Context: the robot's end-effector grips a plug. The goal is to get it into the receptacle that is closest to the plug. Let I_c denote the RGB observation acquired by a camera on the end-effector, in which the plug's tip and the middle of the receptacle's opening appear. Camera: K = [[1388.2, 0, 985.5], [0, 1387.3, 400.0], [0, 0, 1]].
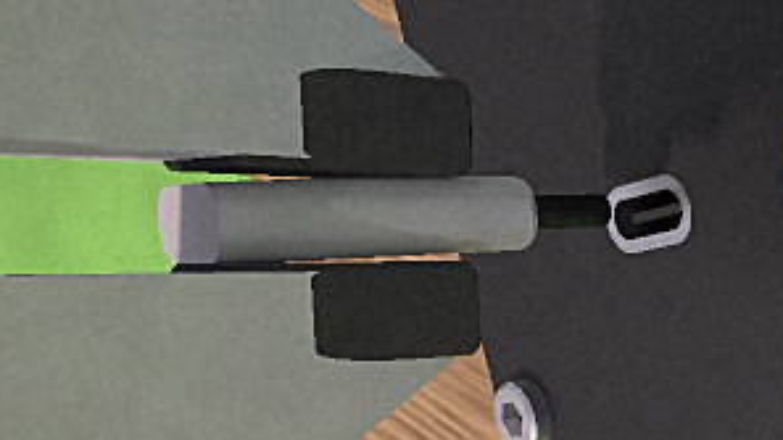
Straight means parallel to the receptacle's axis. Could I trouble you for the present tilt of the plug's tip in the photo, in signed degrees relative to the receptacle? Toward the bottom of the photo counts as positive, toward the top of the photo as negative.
+6.5°
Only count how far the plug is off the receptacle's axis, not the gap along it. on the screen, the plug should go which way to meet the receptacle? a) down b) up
a
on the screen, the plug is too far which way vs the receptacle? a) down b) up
b
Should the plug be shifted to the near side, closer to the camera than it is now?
Yes
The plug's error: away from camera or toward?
Away from the camera.
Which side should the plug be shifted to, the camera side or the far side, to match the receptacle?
The camera side, 2.1 mm.
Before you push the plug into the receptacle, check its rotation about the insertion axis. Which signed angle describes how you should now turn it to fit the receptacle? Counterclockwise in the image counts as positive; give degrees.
+6.7°
